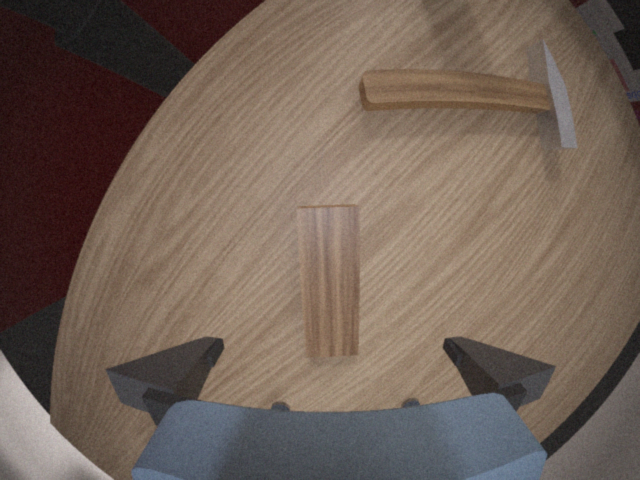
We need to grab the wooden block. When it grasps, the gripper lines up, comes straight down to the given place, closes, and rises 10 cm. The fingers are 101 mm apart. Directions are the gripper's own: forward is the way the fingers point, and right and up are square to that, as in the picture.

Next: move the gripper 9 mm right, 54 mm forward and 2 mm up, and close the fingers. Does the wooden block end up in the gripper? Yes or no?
No
